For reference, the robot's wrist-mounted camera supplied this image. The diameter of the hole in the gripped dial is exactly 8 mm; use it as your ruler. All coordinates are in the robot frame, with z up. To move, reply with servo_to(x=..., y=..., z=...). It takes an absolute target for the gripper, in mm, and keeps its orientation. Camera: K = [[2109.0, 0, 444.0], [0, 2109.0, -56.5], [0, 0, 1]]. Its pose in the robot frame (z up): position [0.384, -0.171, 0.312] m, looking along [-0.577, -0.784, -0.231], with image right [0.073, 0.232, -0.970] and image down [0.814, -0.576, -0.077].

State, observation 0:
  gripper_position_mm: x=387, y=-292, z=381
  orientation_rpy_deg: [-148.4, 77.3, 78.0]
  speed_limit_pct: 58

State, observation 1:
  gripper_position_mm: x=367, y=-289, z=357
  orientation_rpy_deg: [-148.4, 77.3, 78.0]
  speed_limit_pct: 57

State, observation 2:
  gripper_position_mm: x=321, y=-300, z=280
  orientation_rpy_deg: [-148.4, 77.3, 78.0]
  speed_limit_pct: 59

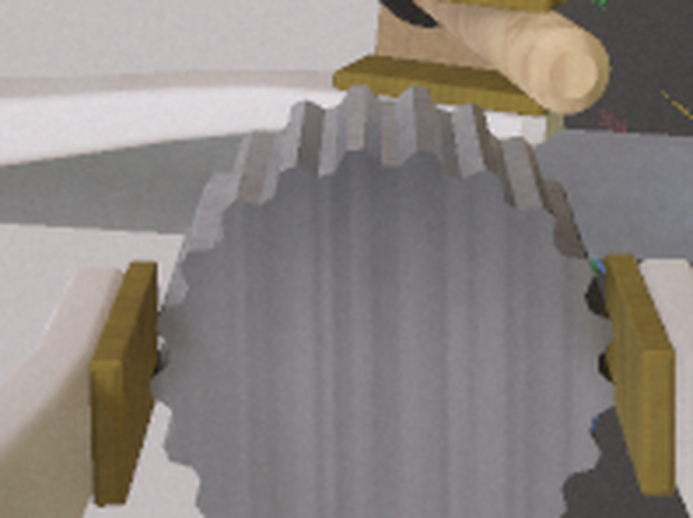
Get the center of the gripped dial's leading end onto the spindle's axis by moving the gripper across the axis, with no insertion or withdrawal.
servo_to(x=312, y=-291, z=260)
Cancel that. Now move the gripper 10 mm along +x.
servo_to(x=331, y=-300, z=280)
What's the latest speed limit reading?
59%
